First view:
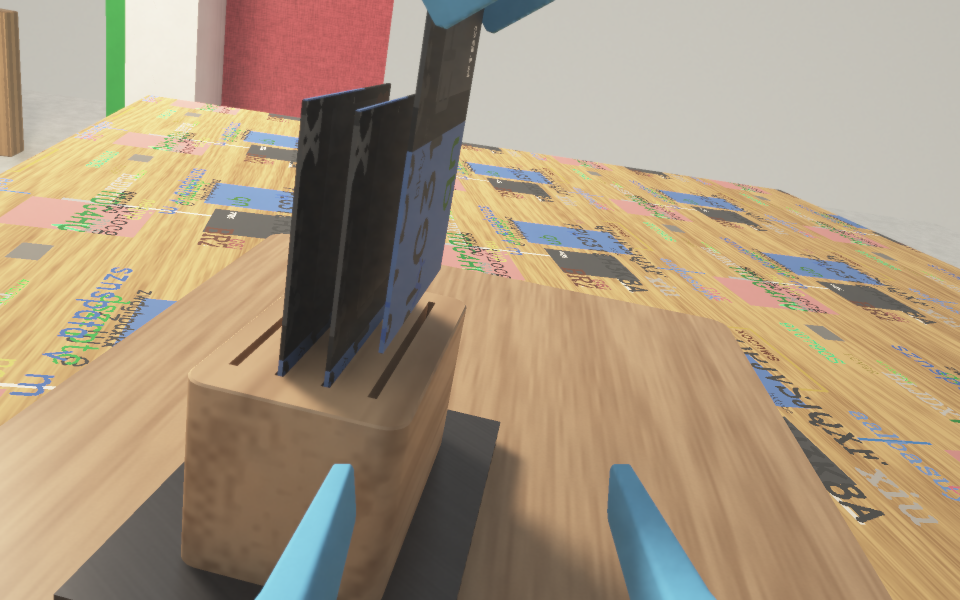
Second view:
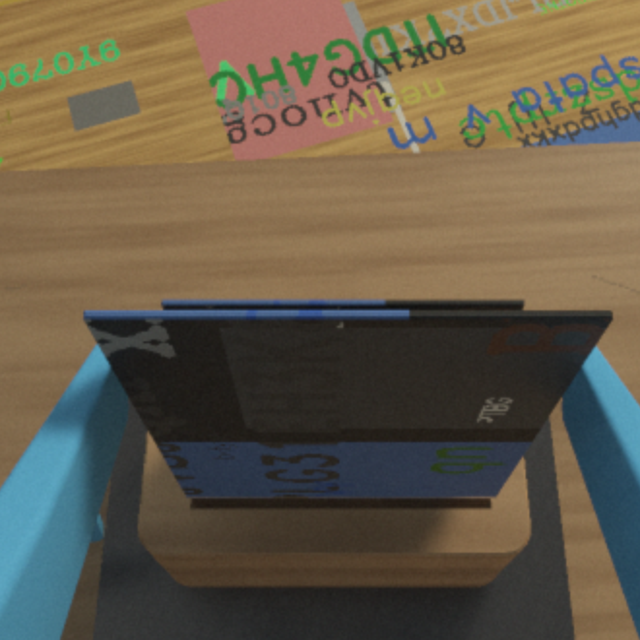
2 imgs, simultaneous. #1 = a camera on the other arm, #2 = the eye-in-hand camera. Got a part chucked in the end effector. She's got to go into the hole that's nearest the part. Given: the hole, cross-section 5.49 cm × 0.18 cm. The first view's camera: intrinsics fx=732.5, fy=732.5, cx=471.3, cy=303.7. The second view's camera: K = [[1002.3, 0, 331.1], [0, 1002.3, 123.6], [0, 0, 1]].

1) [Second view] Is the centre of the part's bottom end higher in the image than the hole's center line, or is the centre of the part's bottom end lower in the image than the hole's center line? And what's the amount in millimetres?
0 mm
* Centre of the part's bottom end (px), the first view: [414, 305]
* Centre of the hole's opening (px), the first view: [406, 342]
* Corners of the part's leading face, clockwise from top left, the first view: [435, 270], [439, 271], [385, 351], [380, 350]
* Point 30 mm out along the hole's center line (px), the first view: [427, 213]
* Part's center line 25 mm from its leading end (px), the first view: [431, 193]
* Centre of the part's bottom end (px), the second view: [341, 494]
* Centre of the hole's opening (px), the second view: [340, 503]
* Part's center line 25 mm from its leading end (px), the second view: [342, 459]
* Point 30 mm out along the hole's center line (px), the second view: [342, 464]
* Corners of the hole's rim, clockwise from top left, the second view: [193, 498], [488, 498], [488, 508], [192, 508]
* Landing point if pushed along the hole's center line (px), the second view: [340, 505]
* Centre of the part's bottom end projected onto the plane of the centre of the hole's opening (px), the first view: [408, 342]
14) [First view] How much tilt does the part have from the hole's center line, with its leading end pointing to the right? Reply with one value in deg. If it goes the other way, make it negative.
0
